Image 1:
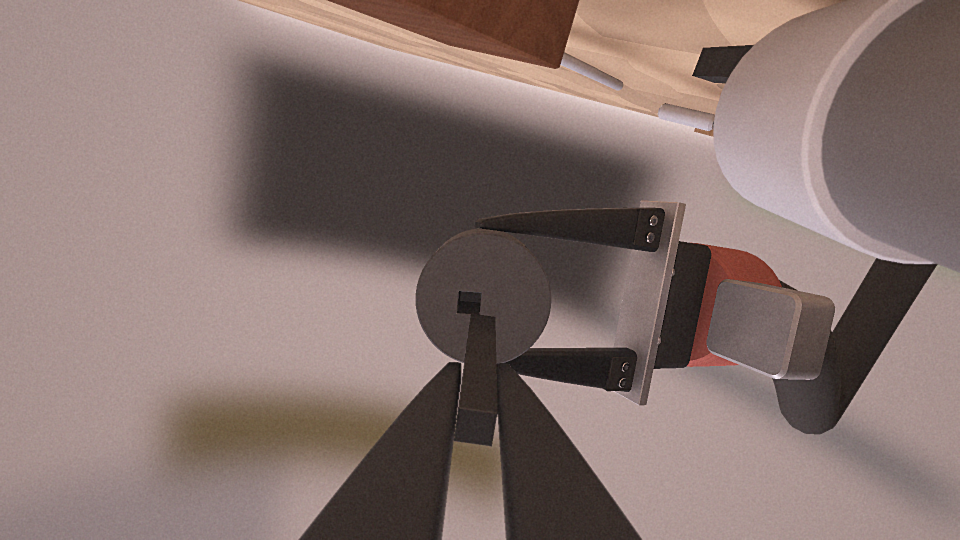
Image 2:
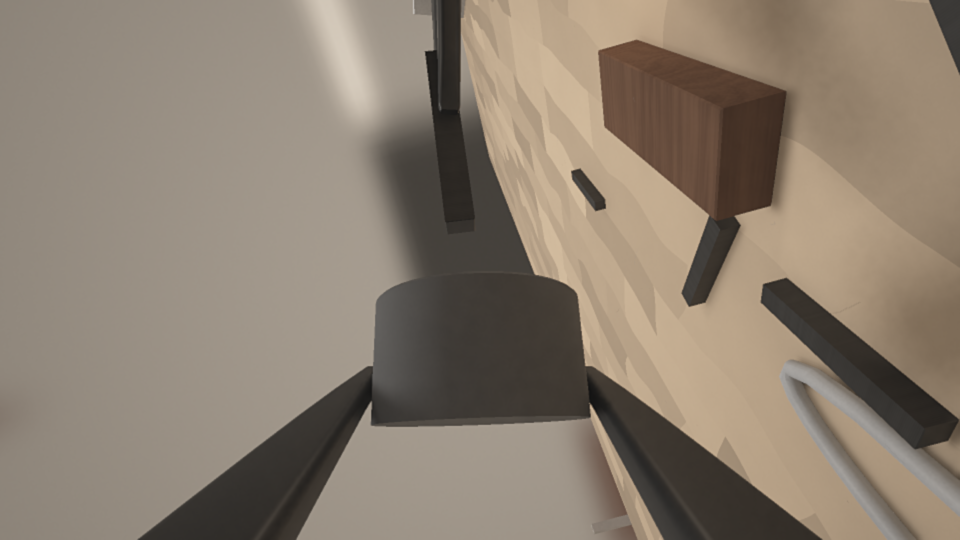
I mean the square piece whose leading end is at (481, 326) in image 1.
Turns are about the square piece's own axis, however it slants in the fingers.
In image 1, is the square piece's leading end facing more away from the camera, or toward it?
Away

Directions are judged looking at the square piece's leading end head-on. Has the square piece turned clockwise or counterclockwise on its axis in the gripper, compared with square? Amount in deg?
7 degrees counterclockwise
